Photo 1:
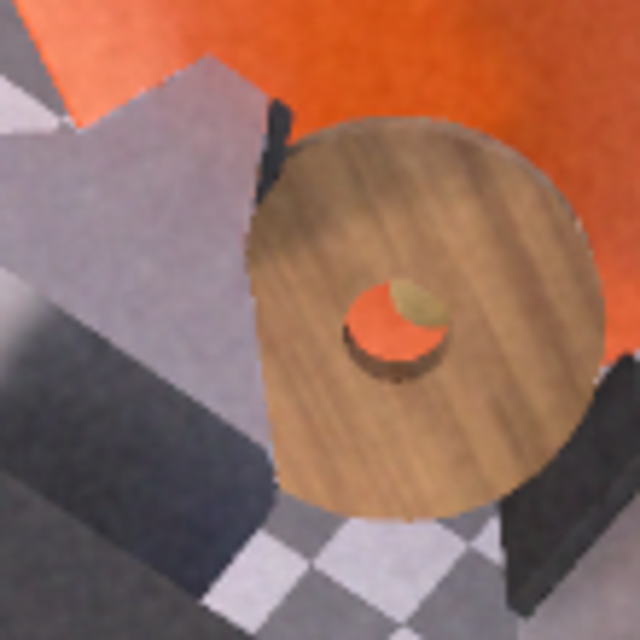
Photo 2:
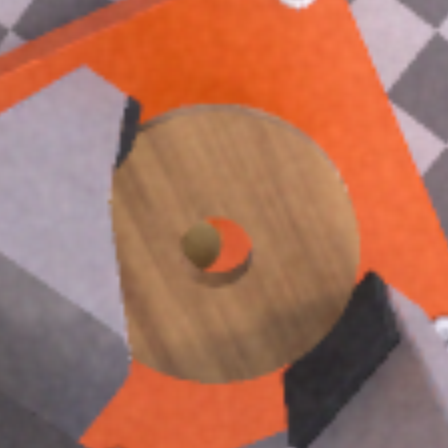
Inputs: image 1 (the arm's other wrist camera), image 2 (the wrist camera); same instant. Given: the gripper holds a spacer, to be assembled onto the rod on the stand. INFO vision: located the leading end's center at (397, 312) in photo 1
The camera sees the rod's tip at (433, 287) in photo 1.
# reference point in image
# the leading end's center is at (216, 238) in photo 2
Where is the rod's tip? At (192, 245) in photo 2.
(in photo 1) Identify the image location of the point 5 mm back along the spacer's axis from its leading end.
(397, 332)
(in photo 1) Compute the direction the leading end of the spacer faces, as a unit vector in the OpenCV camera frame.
[0.00, -0.35, 0.94]
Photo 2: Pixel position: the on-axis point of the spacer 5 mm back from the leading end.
(216, 252)
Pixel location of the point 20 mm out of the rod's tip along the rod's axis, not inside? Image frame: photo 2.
(190, 308)
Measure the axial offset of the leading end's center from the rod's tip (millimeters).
1.9 mm
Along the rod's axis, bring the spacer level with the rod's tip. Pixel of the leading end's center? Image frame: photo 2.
(216, 233)
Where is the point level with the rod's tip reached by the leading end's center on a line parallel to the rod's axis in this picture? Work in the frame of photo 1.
(398, 304)
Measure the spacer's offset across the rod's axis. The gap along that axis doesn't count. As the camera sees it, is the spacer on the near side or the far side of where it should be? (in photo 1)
the far side
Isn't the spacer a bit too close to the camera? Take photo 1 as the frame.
No
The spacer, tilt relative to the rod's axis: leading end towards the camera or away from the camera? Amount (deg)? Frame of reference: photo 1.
towards, 1 degree
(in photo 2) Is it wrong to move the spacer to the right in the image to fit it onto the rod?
Yes
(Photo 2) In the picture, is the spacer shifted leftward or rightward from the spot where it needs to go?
It's shifted rightward.
